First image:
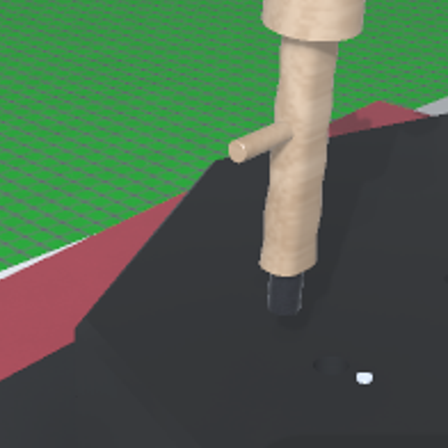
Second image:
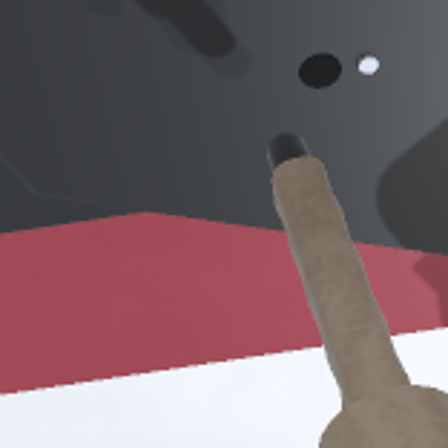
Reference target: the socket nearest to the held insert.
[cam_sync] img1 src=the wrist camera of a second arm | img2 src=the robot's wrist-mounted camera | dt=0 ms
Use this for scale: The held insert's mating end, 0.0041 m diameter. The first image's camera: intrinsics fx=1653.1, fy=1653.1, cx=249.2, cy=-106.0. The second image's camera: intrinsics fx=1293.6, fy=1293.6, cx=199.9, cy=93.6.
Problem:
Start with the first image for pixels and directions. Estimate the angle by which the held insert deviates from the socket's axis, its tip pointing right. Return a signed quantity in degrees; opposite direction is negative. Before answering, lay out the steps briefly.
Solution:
Tip at [283, 307]
30 mm back along its center line: [306, 82]
If it were straight, that would be at [286, 78]
The difference has a component of 19.9 px right
At about 8.4 px/mm, that's 19.9 / 8.4 = 2.4 mm
Its tail end leans asin(2.4 / 30) = 5° that way, so its tip points left
Answer: -5

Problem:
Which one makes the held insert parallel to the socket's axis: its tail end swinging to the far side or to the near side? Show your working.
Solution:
If it were straight, the held insert would be seen about 62° from end-on
It's seen about 60° from end-on
Its tail end leans 62 - 60 = 2° to the near side, so its tip points to the far side
Answer: Far side

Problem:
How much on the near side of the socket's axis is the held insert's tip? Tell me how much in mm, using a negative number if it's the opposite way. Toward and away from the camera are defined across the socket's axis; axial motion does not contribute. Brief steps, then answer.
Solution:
The first image: tip at [283, 307], socket at [331, 365]
The second image: tip at [285, 148], socket at [320, 71]
Let g be the gap along the axis, d the offset away from the first image's camera, and s the offset to the right in the first image
s ≈ -6.0 mm
In the first image it looks 6.7 mm out along the axis: 0.87 g + 0.49 d + 0.01 s = 6.7
In the second image it looks 6.7 mm out along the axis: 0.61 g - 0.7 d - 0.38 s = 6.7
Solving: g = 7.6 mm, d = 0.3 mm
Answer: -0.3

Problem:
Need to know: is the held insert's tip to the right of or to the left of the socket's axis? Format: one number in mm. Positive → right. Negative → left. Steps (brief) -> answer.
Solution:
Tip at [283, 307], socket at [331, 365]
Gap along the axis ≈ 7.6 mm
Pushed straight in, it lands at [282, 362]
Its miss has a component of 48.4 px left
Scale that way ≈ 8.03 px/mm
Offset = 48.4 / 8.03 = 6.0 mm
Answer: -6.0
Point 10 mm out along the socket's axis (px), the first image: [332, 292]
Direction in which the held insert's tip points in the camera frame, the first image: [-0.08, 0.96, 0.28]
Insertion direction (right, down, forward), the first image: [-0.01, 0.97, 0.24]
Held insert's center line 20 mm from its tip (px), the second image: [335, 283]
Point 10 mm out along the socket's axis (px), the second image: [336, 130]
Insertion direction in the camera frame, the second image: [-0.09, -0.60, 0.80]
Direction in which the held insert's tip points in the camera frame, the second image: [-0.17, -0.57, 0.80]
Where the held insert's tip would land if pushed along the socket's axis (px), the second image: [275, 103]

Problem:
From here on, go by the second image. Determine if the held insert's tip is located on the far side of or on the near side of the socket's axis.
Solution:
Far side

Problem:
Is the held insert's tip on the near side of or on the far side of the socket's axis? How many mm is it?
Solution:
2.8 mm to the far side
